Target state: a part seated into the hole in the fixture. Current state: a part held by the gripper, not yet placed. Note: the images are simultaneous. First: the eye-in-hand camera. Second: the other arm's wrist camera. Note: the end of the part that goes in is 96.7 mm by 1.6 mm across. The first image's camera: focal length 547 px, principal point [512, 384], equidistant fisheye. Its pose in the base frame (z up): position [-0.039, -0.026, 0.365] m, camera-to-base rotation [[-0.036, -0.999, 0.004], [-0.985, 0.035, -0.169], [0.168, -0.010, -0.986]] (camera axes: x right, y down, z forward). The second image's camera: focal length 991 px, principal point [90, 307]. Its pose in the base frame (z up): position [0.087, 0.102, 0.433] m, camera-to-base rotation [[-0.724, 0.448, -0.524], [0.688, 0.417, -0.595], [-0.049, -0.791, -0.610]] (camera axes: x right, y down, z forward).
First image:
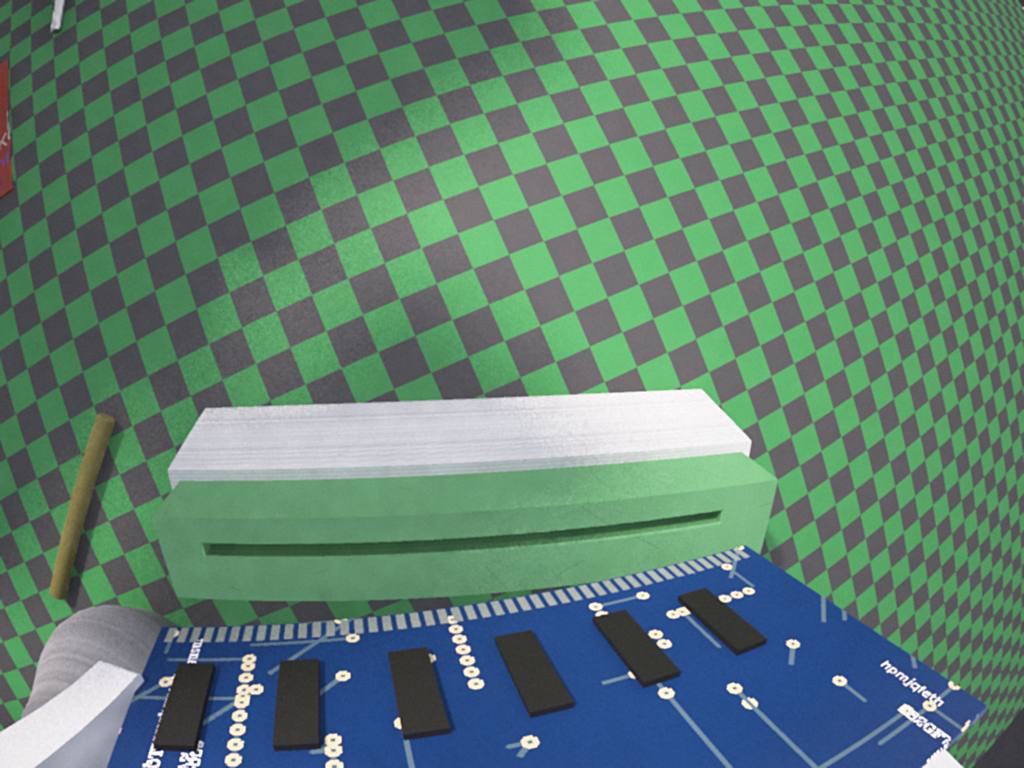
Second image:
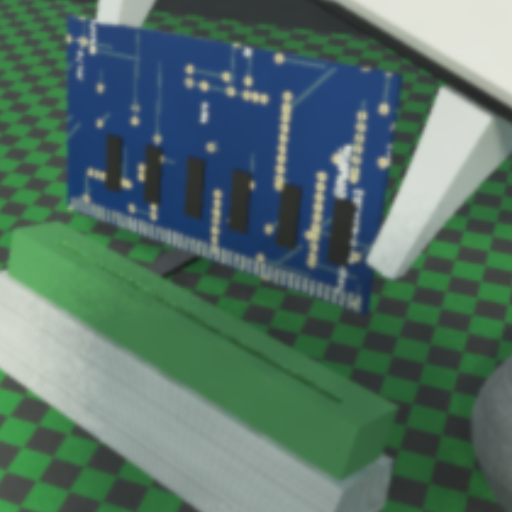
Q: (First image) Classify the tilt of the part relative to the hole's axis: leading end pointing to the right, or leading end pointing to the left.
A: Left
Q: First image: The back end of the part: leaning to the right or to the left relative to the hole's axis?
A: Right
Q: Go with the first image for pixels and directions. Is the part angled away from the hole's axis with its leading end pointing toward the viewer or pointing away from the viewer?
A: Away
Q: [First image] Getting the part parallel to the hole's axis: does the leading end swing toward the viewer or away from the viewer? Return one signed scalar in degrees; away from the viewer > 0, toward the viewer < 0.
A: -5
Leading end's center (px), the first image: [482, 606]
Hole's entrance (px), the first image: [472, 544]
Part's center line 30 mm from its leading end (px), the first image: [553, 751]
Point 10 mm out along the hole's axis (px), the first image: [479, 579]
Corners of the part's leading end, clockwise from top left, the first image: [177, 626], [734, 547], [733, 555], [180, 635]
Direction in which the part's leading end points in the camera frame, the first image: [-0.29, -0.18, 0.94]
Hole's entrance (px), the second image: [184, 312]
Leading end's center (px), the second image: [199, 254]
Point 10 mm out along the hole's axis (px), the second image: [192, 278]
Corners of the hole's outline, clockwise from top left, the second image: [59, 244], [65, 243], [338, 396], [332, 399]
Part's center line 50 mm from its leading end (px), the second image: [212, 54]
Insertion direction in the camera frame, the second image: [-0.17, 0.89, 0.43]
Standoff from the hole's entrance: 16.8 mm
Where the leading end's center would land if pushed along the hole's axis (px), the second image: [185, 313]
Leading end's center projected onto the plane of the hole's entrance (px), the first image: [470, 545]
